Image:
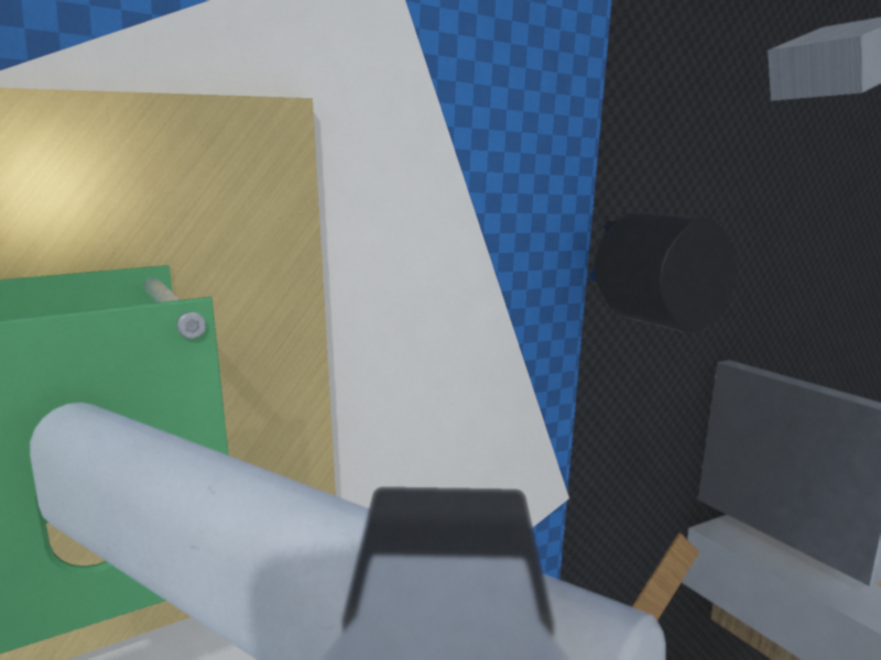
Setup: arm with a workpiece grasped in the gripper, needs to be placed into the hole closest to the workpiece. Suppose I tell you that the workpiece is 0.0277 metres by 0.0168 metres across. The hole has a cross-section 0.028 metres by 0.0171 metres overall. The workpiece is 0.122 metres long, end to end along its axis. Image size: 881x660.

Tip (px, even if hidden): (75, 465)
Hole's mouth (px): (89, 513)
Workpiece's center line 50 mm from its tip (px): (214, 536)
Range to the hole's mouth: 17.1 cm
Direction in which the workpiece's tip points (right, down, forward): [-0.79, -0.12, 0.60]
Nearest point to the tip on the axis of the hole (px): (90, 521)
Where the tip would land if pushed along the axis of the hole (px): (74, 457)

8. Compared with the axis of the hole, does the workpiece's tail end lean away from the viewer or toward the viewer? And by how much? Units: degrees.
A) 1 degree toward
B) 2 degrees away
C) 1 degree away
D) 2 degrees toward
D

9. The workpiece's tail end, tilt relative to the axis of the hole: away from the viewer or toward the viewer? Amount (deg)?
Toward, 2 degrees

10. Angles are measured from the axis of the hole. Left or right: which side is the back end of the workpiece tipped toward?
Right

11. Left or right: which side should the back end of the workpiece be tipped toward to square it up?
Left

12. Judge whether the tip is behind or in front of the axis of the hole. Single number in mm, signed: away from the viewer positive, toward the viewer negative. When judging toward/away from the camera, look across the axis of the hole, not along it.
-13.9

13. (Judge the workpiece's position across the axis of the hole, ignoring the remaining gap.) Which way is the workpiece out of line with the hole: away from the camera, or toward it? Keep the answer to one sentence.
It is out of line toward the camera.

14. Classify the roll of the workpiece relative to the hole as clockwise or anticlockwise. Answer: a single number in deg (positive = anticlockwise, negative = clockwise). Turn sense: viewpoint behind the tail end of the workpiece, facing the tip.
-1
